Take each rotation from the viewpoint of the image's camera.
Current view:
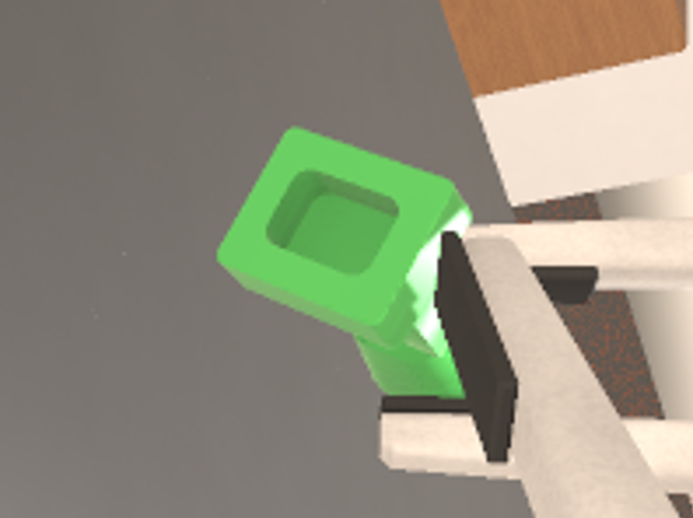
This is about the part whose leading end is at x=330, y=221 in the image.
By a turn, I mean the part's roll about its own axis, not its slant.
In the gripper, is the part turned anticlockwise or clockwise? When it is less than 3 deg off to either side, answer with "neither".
Clockwise
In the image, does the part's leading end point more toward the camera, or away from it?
Toward
